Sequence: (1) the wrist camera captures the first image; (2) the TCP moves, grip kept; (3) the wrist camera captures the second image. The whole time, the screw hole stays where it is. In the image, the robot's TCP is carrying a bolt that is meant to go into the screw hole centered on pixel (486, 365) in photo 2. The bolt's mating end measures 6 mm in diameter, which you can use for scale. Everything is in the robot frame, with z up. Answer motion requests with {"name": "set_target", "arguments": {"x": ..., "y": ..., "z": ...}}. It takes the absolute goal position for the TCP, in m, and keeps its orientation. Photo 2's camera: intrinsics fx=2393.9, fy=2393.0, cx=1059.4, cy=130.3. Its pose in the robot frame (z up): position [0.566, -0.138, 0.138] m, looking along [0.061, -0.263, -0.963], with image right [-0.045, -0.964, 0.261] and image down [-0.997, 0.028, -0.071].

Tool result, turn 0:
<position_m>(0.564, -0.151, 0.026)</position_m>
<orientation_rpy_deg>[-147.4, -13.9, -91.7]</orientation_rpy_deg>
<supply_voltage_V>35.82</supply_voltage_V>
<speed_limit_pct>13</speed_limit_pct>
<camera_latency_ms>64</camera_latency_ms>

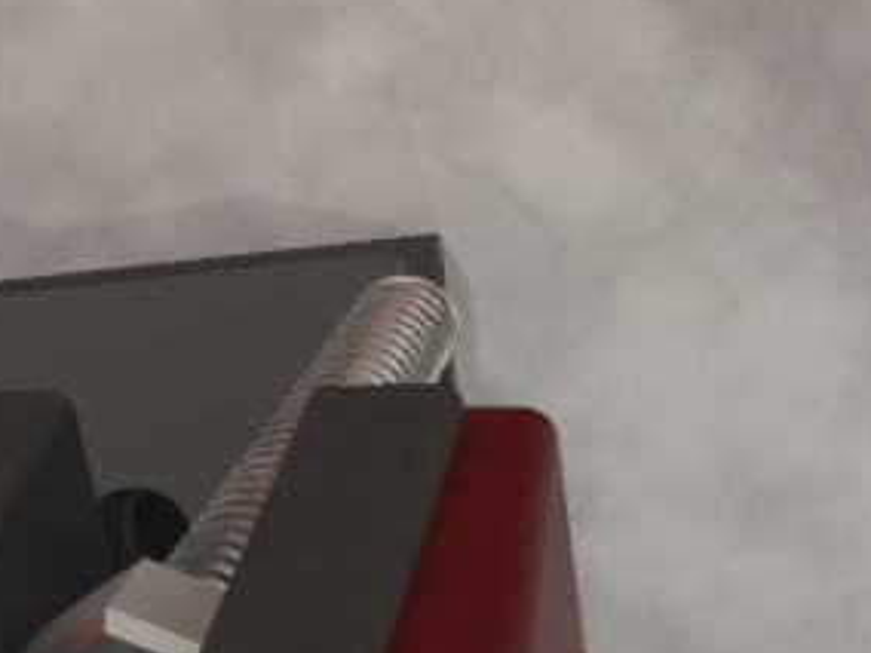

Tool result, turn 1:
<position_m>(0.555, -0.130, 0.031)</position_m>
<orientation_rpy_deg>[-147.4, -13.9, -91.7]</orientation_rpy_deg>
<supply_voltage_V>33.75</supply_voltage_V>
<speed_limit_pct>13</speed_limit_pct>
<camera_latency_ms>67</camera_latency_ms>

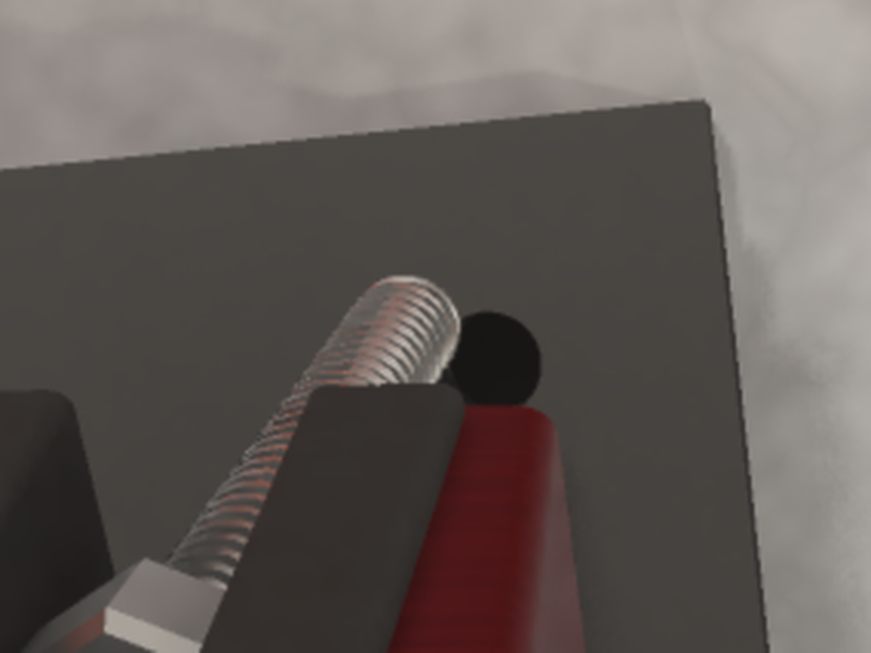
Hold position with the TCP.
{"name": "set_target", "arguments": {"x": 0.555, "y": -0.130, "z": 0.031}}
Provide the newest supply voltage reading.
33.75 V
